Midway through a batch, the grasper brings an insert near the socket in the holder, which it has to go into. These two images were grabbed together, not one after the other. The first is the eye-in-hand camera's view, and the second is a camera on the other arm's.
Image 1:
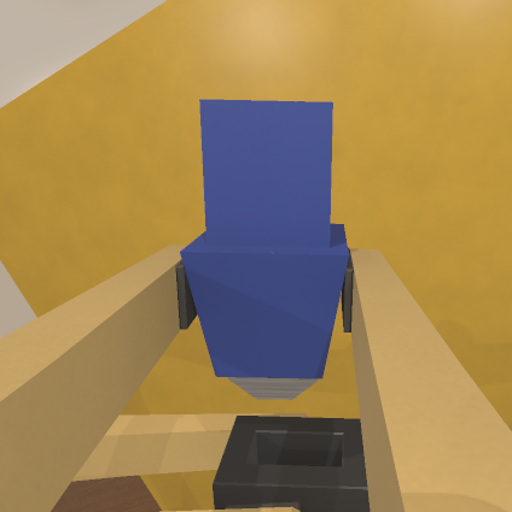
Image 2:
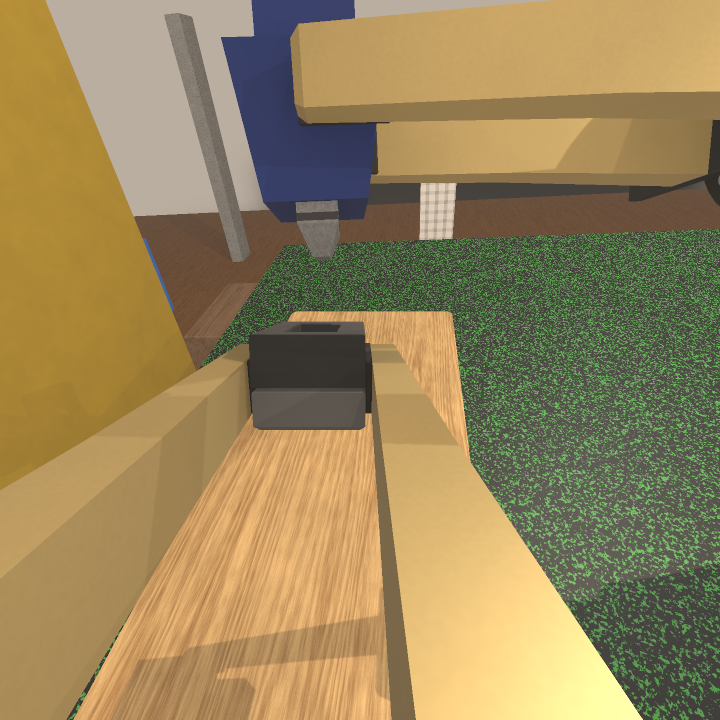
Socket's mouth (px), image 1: (297,447)
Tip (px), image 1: (275,395)
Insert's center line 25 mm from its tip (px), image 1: (274,305)
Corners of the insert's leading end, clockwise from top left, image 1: (258,390), (293,391), (292,399), (256,399)
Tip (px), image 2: (322,258)
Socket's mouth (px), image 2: (316,327)
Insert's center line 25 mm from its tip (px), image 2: (316,157)
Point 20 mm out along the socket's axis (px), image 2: (315,254)
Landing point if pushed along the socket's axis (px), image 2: (323,328)
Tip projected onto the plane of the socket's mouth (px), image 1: (277,453)
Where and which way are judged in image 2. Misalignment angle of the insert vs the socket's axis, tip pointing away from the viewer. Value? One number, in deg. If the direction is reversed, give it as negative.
-1
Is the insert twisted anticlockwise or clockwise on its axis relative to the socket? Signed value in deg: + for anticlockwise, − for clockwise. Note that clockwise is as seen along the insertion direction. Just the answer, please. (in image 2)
2
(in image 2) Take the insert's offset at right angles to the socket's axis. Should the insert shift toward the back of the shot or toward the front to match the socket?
Toward the back
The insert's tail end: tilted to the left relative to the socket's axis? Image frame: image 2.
Yes
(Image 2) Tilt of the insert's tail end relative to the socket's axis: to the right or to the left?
Left
